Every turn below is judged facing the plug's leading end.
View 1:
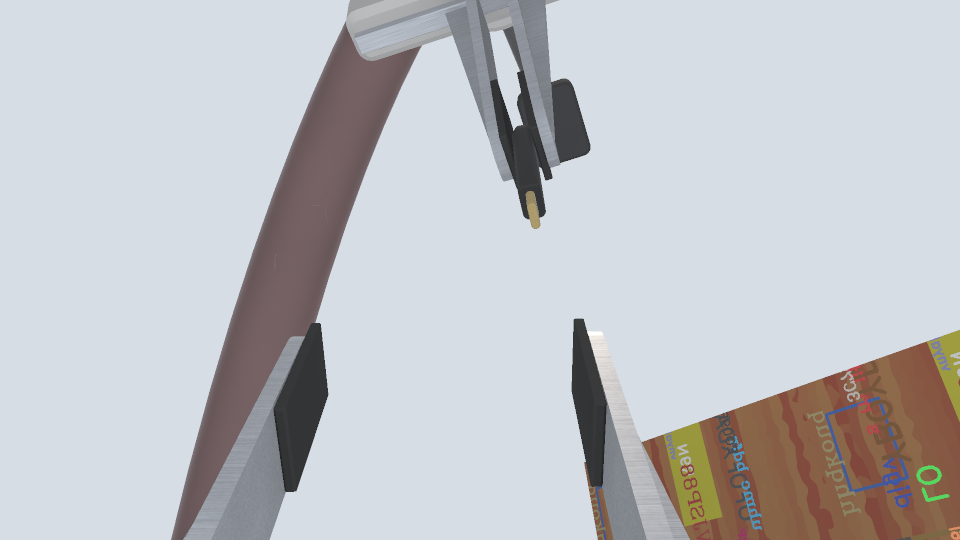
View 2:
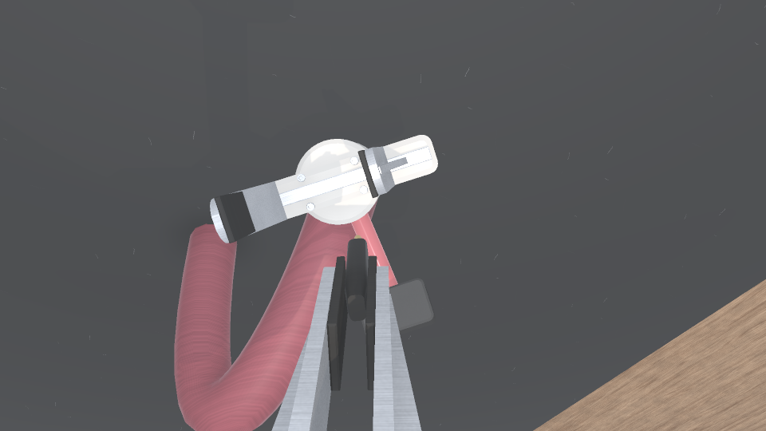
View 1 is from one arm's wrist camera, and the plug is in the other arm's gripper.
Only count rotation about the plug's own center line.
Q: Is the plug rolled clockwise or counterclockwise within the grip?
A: Clockwise

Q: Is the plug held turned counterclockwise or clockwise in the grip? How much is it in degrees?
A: Clockwise, 5°

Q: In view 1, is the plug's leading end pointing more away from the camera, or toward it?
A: Toward
